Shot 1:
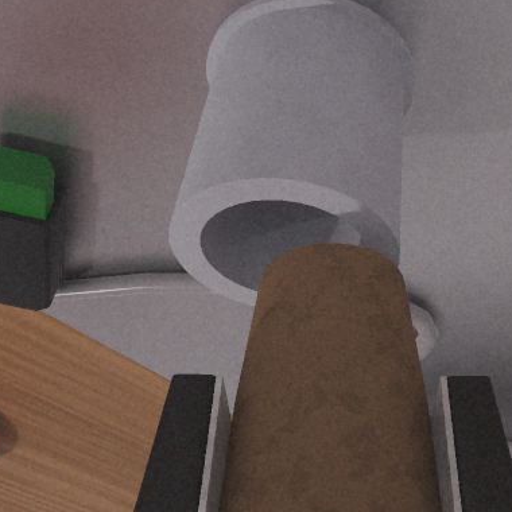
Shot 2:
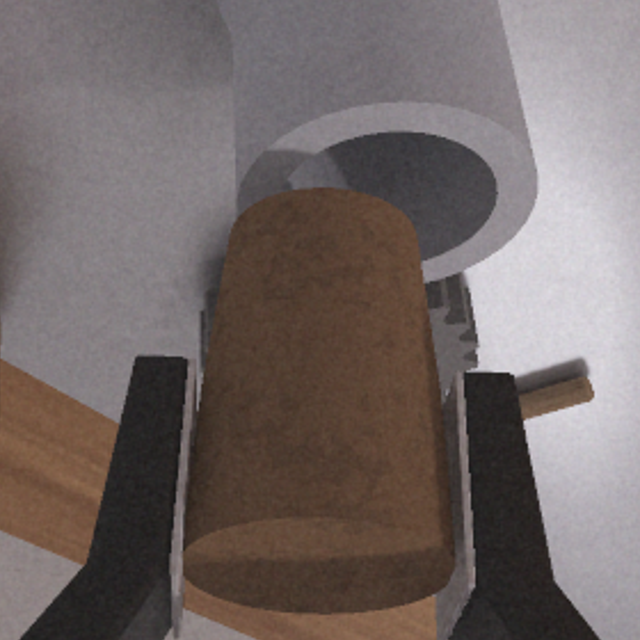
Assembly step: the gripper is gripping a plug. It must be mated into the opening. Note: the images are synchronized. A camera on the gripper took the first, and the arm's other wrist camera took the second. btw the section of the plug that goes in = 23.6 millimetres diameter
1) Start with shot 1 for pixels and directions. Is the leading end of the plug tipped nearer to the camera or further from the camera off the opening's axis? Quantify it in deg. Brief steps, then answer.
Leading end at (332, 287)
20 mm back along its center line: (331, 429)
If it were straight, that would be at (318, 433)
The difference has a component of 3.9 px nearer to the camera
At about 3.29 px/mm, that's 3.9 / 3.29 = 1.2 mm
Its rear end leans asin(1.2 / 20) = 3° that way, so its leading end points further from the camera
Final answer: 3° further

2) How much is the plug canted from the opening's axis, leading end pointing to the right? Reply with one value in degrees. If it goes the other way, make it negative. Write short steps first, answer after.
Leading end at (332, 287)
20 mm back along its center line: (331, 429)
If it were straight, that would be at (318, 433)
The difference has a component of 11.8 px to the right
At about 8.32 px/mm, that's 11.8 / 8.32 = 1.4 mm
Its rear end leans asin(1.4 / 20) = 4° that way, so its leading end points to the left
Final answer: -4
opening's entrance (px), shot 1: (284, 252)
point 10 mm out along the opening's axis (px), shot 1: (274, 314)
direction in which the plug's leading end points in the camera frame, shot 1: [0.00, -0.67, 0.74]
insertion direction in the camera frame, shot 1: [0.08, -0.71, 0.70]
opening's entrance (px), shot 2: (387, 204)
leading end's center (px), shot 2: (323, 242)
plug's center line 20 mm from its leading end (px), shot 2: (320, 414)
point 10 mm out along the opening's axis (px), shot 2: (397, 279)
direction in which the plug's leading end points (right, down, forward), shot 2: [0.01, -0.78, 0.63]
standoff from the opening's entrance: 5.2 mm
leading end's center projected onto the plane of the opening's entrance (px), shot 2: (320, 204)
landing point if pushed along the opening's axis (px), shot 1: (335, 256)
